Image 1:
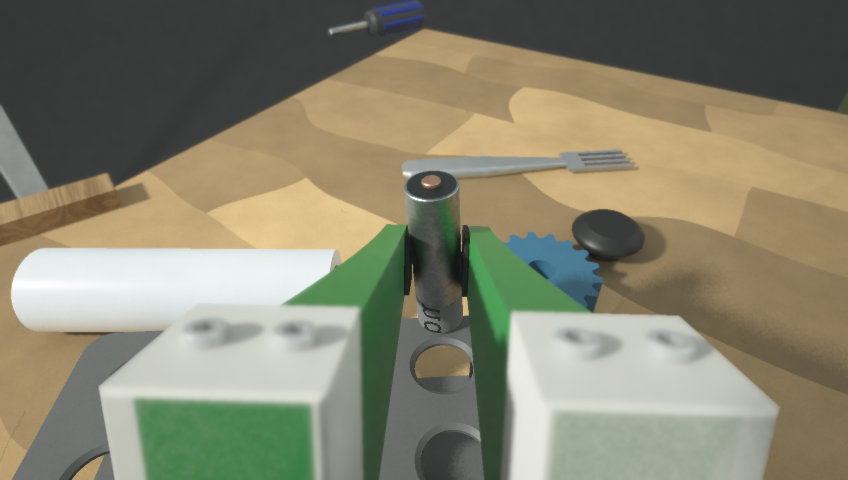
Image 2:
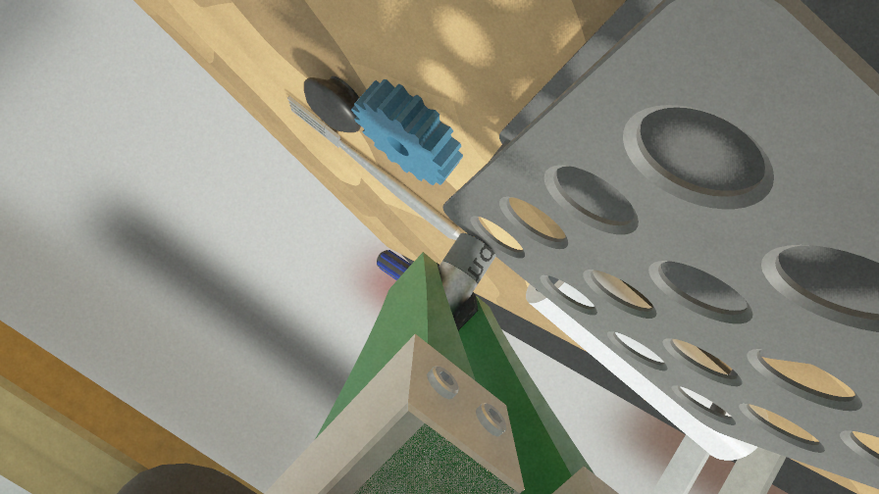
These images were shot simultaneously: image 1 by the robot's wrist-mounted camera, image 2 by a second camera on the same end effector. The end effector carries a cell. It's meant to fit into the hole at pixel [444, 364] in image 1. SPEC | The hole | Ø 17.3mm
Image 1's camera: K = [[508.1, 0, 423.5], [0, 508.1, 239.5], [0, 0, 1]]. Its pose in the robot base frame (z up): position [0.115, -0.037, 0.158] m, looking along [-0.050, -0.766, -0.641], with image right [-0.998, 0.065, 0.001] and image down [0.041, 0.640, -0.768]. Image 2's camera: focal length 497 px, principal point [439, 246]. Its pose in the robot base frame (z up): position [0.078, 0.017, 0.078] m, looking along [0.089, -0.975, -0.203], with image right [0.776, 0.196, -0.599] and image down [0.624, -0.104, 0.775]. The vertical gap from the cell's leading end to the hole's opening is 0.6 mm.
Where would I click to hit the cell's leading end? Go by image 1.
[440, 316]
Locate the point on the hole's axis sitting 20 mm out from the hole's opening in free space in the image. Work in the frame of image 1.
[446, 318]
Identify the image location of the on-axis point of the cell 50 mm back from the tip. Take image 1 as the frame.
[431, 184]
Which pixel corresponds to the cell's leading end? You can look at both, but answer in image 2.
[478, 244]
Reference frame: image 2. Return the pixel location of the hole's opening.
[497, 237]
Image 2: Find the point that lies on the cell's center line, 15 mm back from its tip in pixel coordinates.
[454, 280]
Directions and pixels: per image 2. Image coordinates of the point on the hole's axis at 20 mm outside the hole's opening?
[458, 289]
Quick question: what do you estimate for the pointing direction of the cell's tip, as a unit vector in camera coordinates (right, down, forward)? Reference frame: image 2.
[0.55, -0.82, 0.18]
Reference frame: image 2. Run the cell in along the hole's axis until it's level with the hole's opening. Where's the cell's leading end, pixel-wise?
[479, 243]
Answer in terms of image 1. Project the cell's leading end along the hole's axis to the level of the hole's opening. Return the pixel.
[440, 317]
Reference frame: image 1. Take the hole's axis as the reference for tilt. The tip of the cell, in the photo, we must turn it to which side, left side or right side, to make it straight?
left
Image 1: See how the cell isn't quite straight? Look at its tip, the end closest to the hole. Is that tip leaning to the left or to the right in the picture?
Right
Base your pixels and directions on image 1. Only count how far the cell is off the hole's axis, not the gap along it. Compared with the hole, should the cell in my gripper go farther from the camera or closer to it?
It should go closer to the camera.
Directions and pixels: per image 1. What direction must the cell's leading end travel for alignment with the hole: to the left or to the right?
Right
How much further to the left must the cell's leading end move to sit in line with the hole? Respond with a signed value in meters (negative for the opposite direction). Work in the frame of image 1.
-0.002
